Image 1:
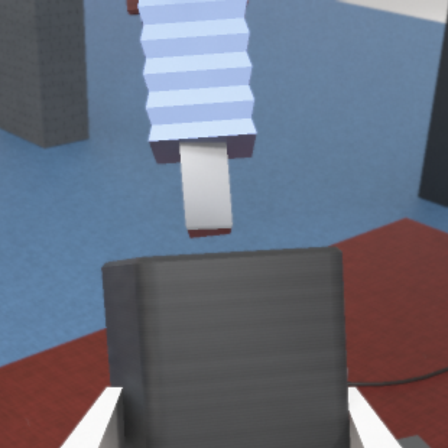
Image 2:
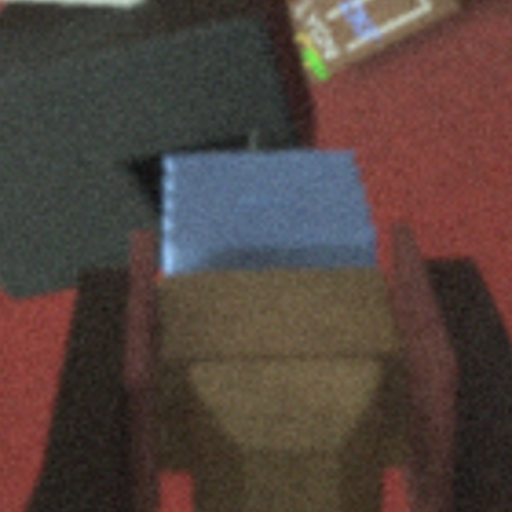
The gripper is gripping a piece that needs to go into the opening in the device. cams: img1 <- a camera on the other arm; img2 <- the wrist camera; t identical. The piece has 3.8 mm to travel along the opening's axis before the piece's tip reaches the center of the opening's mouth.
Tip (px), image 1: (209, 232)
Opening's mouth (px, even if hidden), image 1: (221, 254)
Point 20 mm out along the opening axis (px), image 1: (214, 124)
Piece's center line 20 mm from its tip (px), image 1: (200, 109)
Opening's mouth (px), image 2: (195, 180)
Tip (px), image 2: (257, 179)
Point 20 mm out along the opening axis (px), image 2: (184, 253)
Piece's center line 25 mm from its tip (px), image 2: (267, 272)
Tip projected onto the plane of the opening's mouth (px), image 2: (258, 167)
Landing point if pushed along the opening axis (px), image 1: (211, 256)

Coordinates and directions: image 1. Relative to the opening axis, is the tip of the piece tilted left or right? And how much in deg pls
Right, 0.9 deg

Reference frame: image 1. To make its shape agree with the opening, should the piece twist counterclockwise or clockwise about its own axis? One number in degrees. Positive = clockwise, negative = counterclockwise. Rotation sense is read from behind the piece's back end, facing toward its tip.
-13.6

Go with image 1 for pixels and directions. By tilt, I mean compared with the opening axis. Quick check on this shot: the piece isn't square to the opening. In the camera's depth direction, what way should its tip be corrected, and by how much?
Away from the camera, 3.6°

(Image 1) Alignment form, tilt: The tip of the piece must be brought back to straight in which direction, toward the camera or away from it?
The tip must be brought back 3.6° away from the camera.

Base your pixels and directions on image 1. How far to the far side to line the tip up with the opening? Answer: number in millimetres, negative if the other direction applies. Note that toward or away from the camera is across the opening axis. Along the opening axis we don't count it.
-7

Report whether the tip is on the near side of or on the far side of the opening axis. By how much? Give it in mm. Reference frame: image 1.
Far side, 7 mm

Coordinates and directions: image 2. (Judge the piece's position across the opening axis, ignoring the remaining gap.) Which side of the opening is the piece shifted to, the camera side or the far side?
The camera side, 3 mm.

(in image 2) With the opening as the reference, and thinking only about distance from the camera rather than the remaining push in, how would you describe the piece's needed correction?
Further from the camera
